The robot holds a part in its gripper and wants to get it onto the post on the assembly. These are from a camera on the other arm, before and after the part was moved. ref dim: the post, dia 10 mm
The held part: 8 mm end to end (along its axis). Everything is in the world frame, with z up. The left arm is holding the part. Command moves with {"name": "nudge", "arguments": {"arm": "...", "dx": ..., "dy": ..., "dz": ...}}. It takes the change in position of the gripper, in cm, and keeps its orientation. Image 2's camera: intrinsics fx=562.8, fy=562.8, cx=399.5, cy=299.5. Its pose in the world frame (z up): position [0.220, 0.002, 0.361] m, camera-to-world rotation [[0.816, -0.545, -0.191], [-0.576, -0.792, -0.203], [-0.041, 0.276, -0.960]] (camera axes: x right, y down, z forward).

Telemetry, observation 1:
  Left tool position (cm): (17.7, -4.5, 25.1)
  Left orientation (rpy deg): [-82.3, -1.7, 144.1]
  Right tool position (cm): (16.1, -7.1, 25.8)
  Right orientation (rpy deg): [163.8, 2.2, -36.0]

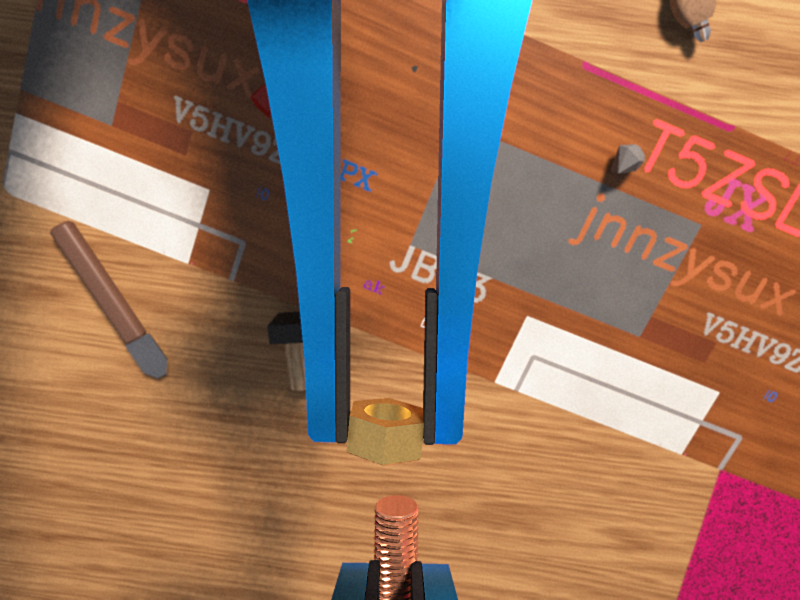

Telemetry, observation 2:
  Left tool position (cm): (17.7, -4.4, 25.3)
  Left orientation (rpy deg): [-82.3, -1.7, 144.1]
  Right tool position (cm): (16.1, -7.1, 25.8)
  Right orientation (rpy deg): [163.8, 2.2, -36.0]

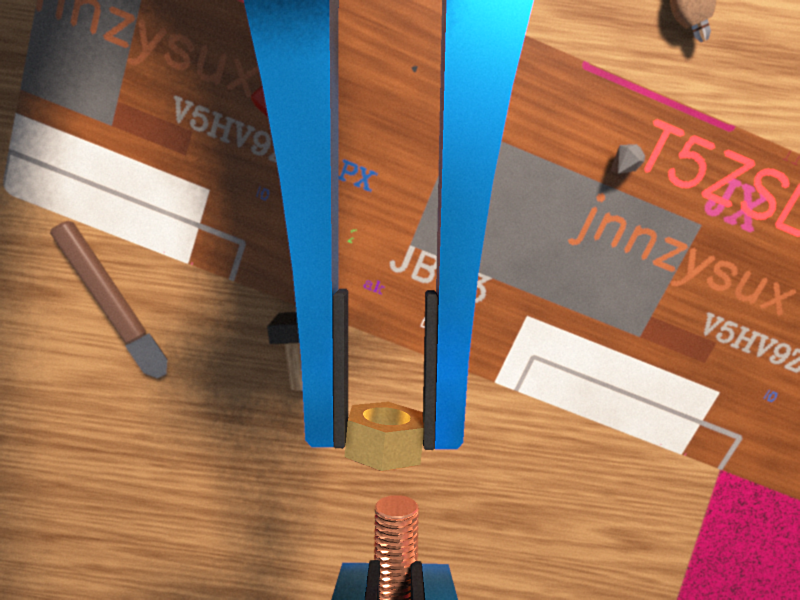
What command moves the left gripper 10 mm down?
{"name": "nudge", "arguments": {"arm": "left", "dx": 0.0, "dy": 0.0, "dz": -1.0}}
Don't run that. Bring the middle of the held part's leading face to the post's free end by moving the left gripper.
{"name": "nudge", "arguments": {"arm": "left", "dx": -0.4, "dy": -1.2, "dz": 0.2}}
